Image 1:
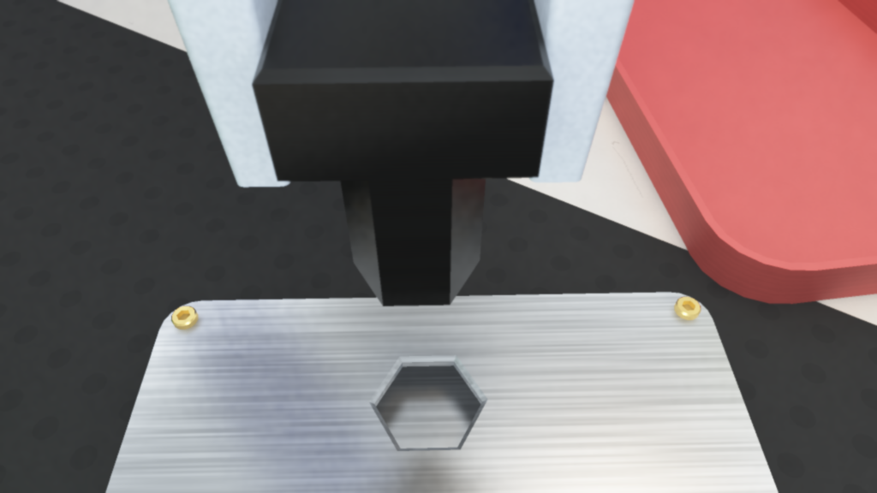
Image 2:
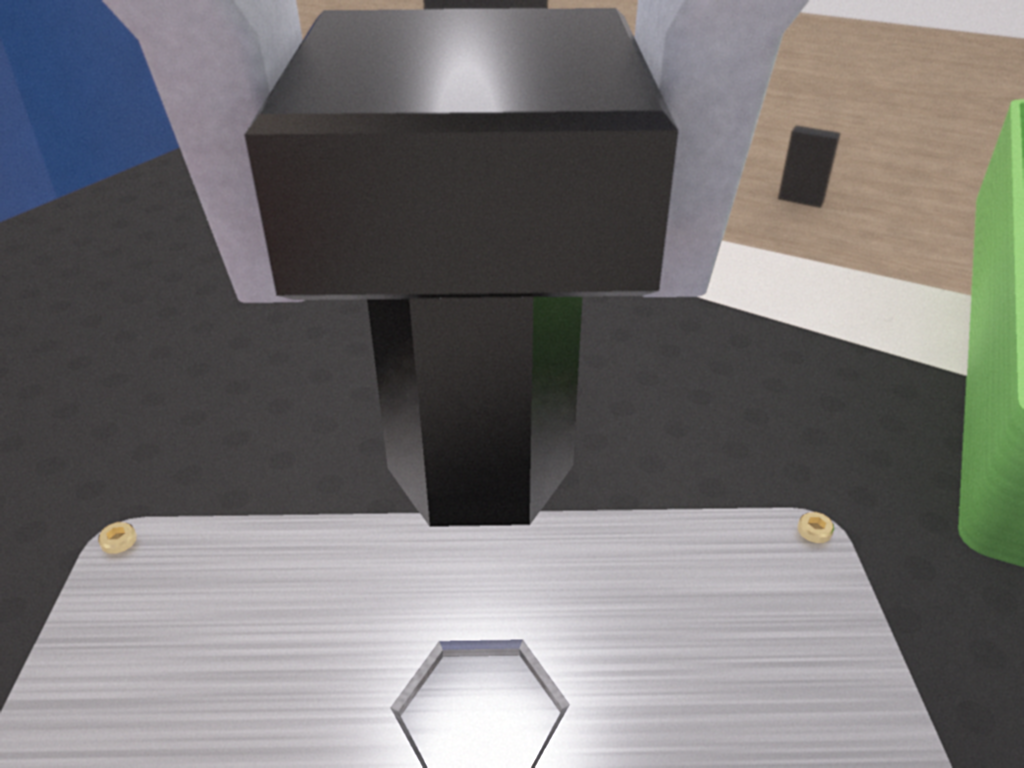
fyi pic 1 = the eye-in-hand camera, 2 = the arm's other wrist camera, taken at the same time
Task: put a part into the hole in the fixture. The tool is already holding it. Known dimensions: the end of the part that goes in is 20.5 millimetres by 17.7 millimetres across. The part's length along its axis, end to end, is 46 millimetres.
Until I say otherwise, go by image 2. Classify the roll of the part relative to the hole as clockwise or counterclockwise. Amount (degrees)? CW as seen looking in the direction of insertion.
0 degrees
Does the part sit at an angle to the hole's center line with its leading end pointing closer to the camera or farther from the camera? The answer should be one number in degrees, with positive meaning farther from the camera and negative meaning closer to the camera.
0
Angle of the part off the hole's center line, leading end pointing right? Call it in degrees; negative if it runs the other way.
0
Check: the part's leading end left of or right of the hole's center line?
Right
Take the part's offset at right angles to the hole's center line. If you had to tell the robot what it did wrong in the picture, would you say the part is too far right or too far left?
I'd say it's too far right.
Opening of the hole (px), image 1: (428, 400)
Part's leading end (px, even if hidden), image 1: (416, 266)
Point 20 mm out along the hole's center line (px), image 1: (426, 351)
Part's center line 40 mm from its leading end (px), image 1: (407, 45)
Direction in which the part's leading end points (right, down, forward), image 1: [0.00, 0.66, 0.75]
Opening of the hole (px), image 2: (480, 706)
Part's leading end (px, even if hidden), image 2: (480, 474)
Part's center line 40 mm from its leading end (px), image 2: (469, 122)
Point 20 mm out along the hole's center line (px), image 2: (476, 619)
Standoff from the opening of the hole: 45.9 mm
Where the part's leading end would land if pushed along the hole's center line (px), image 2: (488, 706)
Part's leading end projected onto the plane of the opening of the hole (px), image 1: (423, 399)
